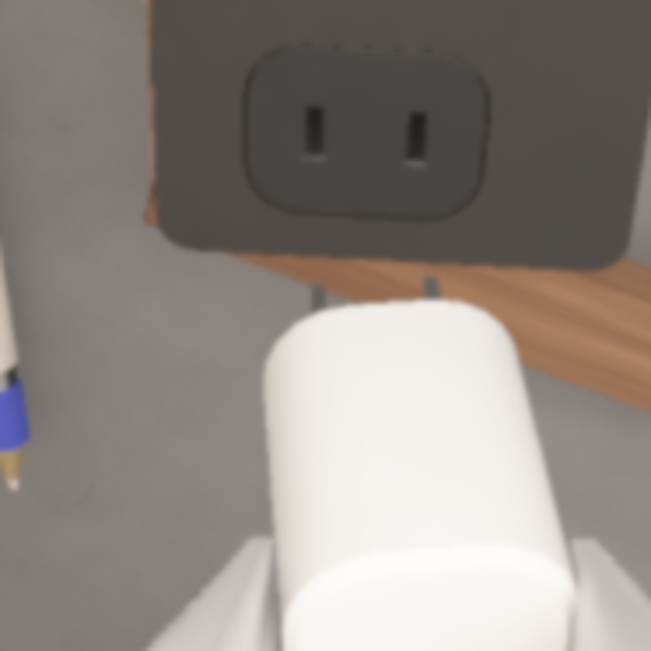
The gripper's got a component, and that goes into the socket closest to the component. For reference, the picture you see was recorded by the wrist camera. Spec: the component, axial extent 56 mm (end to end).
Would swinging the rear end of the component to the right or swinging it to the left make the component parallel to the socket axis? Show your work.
Tip at (374, 301)
50 mm back along its center line: (426, 625)
If it were straight, that would be at (361, 625)
The difference has a component of 65.0 px to the right
At about 10.98 px/mm, that's 65.0 / 10.98 = 5.9 mm
Its rear end leans asin(5.9 / 50) = 7° that way, so its tip points to the left
Final answer: Left
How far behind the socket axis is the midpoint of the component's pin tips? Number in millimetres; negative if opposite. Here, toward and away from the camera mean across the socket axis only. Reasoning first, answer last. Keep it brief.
Tip at (374, 301), socket at (365, 136)
Gap along the axis ≈ 30.2 mm
Pushed straight in, it lands at (379, 160)
Its miss has a component of 23.2 px away from the viewer
Scale that way ≈ 6.88 px/mm
Offset = 23.2 / 6.88 = 3.4 mm
Final answer: 3.4
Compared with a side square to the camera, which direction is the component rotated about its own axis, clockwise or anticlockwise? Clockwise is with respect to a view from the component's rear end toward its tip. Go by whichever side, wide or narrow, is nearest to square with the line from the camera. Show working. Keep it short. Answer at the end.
Across its tip, its midline runs from (311, 305) to (436, 296)
Square to the camera, that would run from (311, 310) to (436, 291)
So it's rolled about 6° clockwise
Final answer: Clockwise
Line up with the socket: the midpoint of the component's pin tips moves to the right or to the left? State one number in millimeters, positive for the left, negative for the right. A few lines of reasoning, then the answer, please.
Tip at (374, 301), socket at (365, 136)
Gap along the axis ≈ 30.2 mm
Pushed straight in, it lands at (379, 160)
Its miss has a component of 15.1 px to the right
Scale that way ≈ 7.96 px/mm
Offset = 15.1 / 7.96 = 1.9 mm
Final answer: 1.9
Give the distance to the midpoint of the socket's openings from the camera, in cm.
22.3 cm
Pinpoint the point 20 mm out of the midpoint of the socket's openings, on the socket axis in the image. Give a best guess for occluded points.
(360, 225)
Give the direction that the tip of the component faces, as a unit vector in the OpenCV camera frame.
[-0.11, -0.63, 0.77]
